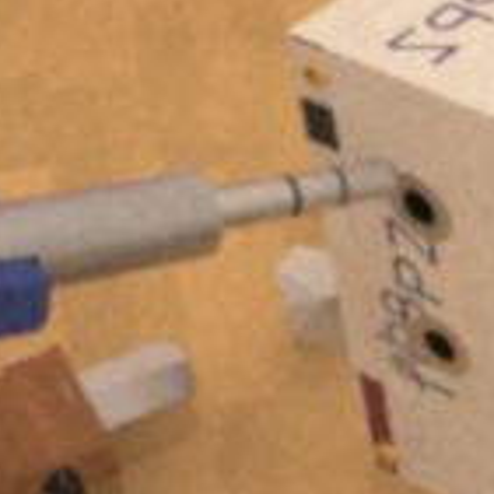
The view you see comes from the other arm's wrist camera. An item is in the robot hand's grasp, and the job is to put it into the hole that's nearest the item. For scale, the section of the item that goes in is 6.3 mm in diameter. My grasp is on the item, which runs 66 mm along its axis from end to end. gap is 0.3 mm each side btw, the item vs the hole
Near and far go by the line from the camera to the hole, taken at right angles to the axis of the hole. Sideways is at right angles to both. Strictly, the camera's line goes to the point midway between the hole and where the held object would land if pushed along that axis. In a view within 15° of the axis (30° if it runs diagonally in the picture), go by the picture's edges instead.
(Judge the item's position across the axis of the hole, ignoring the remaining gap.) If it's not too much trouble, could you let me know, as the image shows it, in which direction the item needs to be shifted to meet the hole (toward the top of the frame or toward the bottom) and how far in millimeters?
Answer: Toward the bottom of the frame, 6.6 mm
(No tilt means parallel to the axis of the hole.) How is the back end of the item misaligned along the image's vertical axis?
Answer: Tilted up
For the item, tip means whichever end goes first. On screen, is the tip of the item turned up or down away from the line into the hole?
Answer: down
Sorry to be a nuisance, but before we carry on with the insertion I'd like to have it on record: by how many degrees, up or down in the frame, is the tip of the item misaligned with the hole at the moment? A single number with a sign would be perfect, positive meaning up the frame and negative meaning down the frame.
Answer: -23.5°
